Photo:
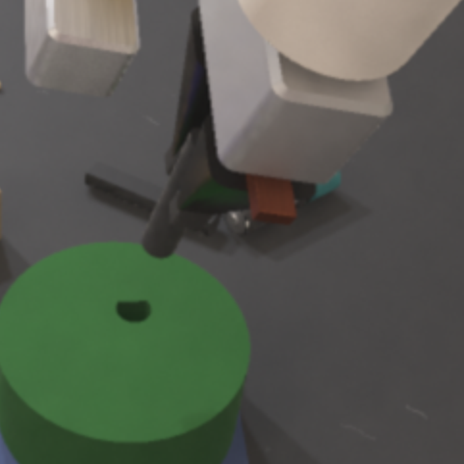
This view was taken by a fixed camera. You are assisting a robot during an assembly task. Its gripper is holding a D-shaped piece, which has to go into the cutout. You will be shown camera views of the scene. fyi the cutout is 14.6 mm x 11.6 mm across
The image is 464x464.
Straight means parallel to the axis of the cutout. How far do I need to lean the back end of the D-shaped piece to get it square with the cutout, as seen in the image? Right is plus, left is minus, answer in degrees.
-11°
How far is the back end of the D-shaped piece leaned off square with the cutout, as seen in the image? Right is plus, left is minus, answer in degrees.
11°
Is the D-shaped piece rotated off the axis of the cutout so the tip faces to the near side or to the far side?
Far side
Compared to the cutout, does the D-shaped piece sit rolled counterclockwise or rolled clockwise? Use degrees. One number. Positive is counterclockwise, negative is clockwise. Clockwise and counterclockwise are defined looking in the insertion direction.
+1
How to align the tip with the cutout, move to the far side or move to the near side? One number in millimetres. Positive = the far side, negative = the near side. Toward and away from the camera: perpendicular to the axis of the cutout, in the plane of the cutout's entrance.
-1
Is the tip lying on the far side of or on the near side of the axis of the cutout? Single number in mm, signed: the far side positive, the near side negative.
+1
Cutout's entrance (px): (133, 308)
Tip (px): (158, 242)
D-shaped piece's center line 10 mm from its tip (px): (165, 229)
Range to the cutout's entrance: 51.2 cm
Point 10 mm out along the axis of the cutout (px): (135, 292)
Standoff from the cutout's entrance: 39 mm
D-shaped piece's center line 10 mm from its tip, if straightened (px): (160, 224)
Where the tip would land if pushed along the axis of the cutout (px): (151, 308)
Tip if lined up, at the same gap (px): (140, 243)
